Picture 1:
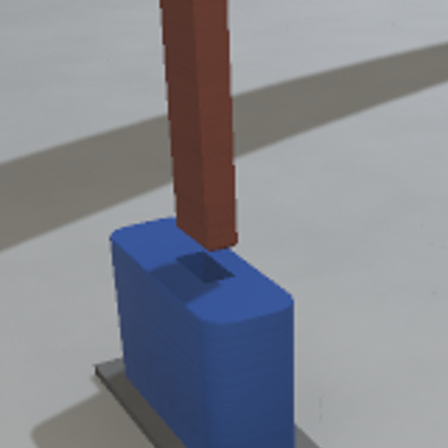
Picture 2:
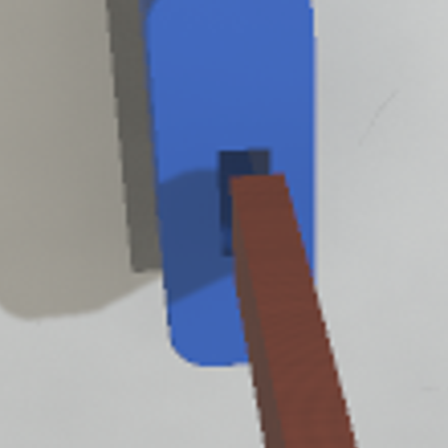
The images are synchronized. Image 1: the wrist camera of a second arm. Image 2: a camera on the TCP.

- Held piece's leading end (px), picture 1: (206, 238)
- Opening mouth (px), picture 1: (204, 266)
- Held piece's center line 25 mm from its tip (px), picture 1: (200, 136)
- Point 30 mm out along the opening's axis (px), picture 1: (196, 146)
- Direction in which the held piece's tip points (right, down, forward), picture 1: [0.07, 0.83, 0.56]
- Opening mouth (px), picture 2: (245, 203)
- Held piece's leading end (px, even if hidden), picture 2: (257, 226)
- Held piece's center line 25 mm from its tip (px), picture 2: (278, 315)
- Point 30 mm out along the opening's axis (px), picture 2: (268, 306)
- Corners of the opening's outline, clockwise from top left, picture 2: (217, 151), (270, 148), (273, 252), (222, 256)
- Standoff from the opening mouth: 7.2 mm
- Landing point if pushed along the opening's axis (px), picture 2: (252, 203)
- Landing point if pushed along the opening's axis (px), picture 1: (208, 266)
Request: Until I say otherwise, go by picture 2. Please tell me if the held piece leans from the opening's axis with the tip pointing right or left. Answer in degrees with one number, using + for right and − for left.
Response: 0.0
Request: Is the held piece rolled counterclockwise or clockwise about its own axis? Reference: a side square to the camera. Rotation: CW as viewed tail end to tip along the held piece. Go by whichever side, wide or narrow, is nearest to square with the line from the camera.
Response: Clockwise
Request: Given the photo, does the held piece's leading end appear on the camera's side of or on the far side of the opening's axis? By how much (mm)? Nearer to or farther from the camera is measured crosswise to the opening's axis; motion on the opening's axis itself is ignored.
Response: 0.3 mm to the far side
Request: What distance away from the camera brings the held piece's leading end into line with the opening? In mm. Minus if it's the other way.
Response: -0.3
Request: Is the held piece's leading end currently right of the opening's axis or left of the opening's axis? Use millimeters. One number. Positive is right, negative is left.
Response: 1.0
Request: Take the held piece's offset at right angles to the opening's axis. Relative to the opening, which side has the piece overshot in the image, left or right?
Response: Right
